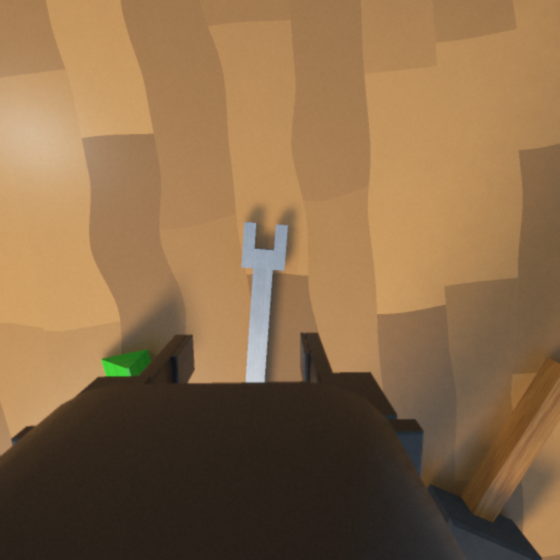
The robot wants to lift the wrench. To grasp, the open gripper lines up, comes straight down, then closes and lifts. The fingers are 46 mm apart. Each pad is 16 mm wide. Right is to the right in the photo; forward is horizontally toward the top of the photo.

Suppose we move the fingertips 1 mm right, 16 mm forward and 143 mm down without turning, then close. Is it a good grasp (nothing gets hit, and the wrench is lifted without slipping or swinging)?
No.
